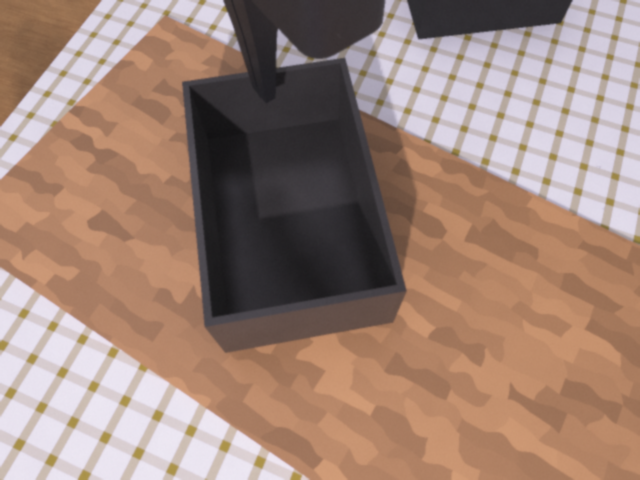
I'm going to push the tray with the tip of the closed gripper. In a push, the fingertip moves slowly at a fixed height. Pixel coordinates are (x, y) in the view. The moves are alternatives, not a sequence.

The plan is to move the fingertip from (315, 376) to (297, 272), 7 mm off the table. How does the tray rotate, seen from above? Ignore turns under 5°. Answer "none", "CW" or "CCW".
none

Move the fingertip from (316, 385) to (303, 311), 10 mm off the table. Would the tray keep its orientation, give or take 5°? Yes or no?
Yes
